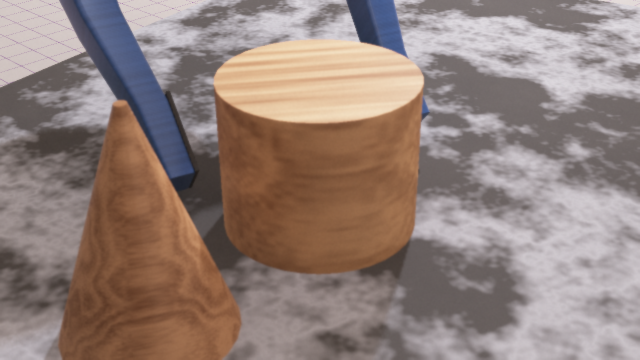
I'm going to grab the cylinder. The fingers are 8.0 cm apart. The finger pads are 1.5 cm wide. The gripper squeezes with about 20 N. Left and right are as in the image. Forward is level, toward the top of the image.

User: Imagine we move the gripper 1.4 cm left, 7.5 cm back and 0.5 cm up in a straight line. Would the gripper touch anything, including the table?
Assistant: Yes.
